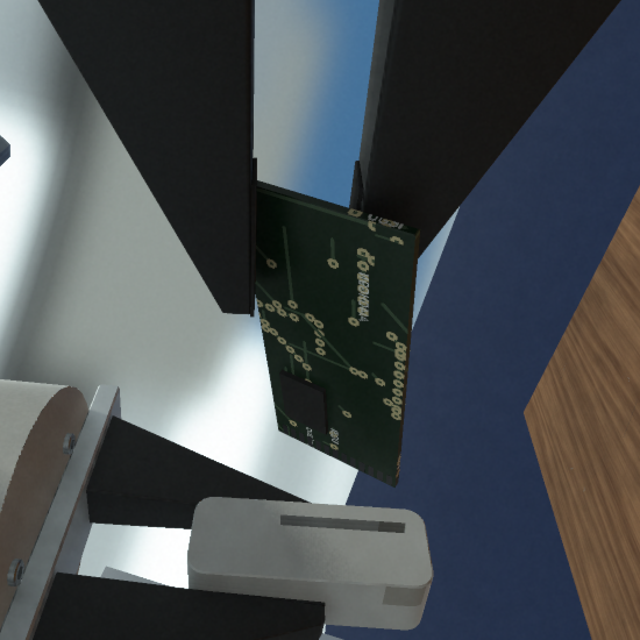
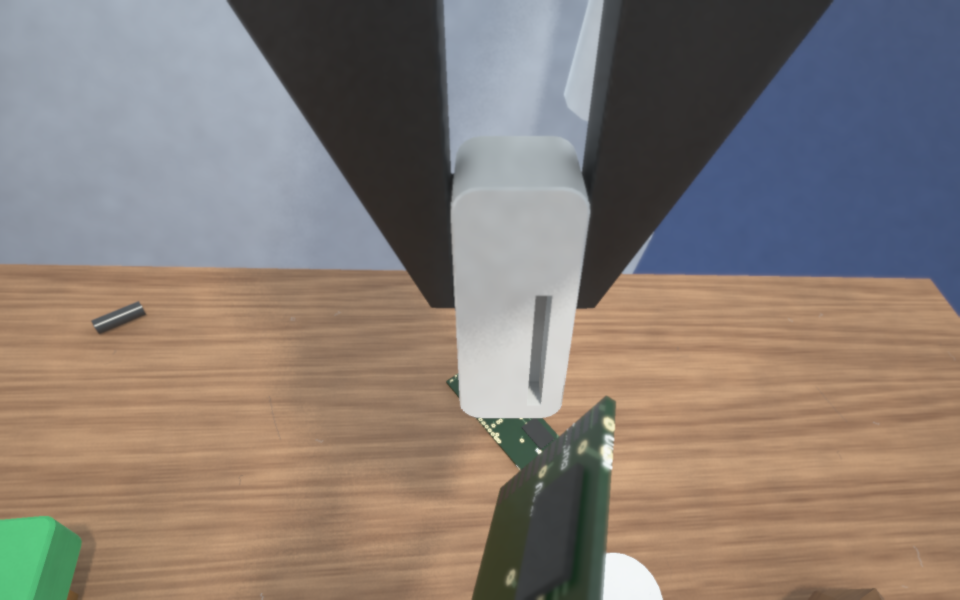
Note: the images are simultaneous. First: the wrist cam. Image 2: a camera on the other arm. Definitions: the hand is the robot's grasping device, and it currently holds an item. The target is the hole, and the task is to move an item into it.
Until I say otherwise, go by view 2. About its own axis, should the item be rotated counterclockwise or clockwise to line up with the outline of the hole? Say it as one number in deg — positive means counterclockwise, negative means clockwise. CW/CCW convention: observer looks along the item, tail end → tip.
30
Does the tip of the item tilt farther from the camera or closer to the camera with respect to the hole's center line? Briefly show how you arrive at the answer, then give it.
If it were straight, the item would be seen about 57° from end-on
It's seen about 49° from end-on
Its tail end leans 57 - 49 = 8° closer to the camera, so its tip points farther from the camera
=> farther
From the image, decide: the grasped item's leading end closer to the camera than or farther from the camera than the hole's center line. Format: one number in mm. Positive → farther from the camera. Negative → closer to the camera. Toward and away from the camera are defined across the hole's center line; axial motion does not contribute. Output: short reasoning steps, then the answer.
View 2: tip at (552, 447), hole at (538, 355)
View 1: tip at (336, 455), hole at (343, 523)
Let g be the gap along the axis, d the offset away from view 2's camera, and s the offset to the right in view 2
s ≈ 0.8 mm
In view 2 it looks 13.5 mm out along the axis: 0.74 g + 0.67 d = 13.5
In view 1 it looks -3.5 mm across the axis (right is positive): 0.96 d - 0.29 s = -3.5
Solving: g = 21.3 mm, d = -3.4 mm
=> -3.4
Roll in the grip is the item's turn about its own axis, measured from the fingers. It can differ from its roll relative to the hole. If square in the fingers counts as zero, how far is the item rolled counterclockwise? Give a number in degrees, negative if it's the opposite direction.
-31
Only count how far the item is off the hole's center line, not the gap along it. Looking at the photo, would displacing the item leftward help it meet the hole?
Yes
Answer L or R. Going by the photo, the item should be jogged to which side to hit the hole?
L
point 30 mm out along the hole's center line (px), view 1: (357, 428)
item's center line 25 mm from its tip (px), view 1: (332, 385)
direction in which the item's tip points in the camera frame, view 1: [0.10, 0.69, 0.72]
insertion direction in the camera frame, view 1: [-0.03, 0.84, 0.55]
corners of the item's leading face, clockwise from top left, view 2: (500, 487), (606, 394), (616, 400), (508, 491)
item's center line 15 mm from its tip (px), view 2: (536, 539)
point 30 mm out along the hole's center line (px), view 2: (553, 516)
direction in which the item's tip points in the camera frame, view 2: [0.24, -0.55, 0.80]
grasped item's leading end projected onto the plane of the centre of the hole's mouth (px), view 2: (541, 341)
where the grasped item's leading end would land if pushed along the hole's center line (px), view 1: (327, 521)
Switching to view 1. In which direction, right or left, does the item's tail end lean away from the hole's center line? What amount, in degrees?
5° left
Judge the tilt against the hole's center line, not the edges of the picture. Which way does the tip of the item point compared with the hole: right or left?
Right
